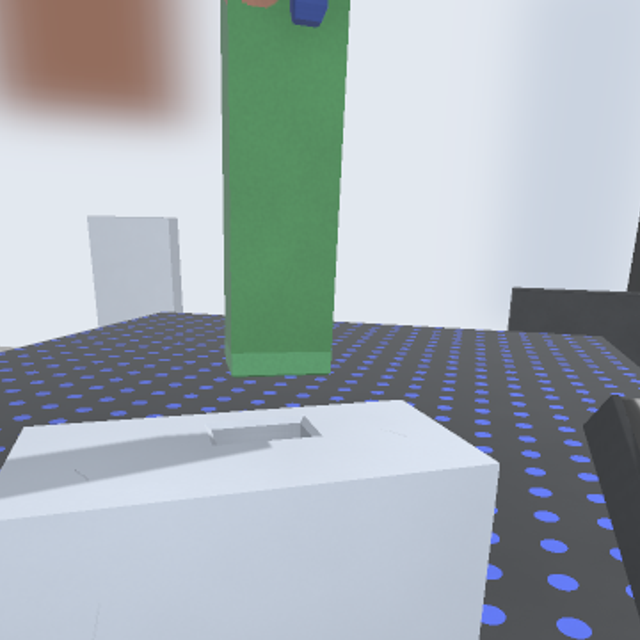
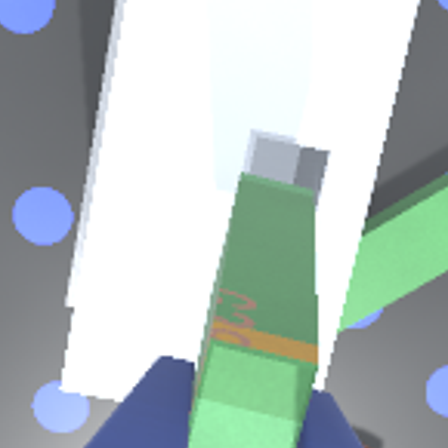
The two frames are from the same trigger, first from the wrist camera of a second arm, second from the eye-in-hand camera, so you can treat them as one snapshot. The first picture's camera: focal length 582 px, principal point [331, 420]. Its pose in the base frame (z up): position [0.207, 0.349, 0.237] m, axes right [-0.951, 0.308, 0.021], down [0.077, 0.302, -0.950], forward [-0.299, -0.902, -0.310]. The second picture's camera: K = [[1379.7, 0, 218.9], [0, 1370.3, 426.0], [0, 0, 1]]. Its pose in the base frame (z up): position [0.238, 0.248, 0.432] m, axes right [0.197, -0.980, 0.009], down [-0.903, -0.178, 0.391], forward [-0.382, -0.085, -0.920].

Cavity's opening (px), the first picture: [261, 429]
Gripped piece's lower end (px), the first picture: [276, 368]
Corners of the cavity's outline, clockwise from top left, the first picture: [210, 424], [300, 417], [315, 434], [217, 443]
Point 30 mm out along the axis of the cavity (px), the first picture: [259, 297]
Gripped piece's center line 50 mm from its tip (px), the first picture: [281, 113]
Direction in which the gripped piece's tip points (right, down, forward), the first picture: [-0.05, 0.93, 0.36]
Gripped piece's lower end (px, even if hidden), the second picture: [261, 240]
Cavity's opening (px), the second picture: [280, 205]
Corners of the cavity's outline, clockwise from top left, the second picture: [257, 138], [330, 152], [303, 270], [231, 257]
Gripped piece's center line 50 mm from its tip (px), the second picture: [251, 338]
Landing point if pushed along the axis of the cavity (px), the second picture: [258, 217]
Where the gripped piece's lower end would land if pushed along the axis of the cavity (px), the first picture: [277, 432]
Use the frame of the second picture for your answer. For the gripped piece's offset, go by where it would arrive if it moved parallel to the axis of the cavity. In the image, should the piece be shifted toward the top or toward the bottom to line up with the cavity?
Toward the top
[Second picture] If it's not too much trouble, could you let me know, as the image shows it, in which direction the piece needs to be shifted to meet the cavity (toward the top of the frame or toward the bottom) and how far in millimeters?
Toward the top of the frame, 2 mm
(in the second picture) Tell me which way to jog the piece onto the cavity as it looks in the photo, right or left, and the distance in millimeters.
Right, 4 millimeters
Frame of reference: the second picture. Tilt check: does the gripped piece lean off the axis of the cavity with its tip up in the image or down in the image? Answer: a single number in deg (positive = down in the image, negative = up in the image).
0
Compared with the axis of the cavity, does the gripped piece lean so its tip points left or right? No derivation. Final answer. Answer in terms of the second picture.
Right
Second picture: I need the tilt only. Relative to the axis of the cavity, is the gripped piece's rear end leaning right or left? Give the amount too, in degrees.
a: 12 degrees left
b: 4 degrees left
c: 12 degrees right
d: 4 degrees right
b
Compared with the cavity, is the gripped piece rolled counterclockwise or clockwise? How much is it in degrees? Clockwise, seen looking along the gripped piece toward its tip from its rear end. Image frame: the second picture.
Clockwise, 2 degrees
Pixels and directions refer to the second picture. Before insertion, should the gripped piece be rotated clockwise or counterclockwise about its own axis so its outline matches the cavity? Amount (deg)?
Counterclockwise, 2 degrees
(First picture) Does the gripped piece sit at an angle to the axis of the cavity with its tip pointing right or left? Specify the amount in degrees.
Left, 1 degree
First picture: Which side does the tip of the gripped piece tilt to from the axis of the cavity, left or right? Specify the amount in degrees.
Left, 1 degree
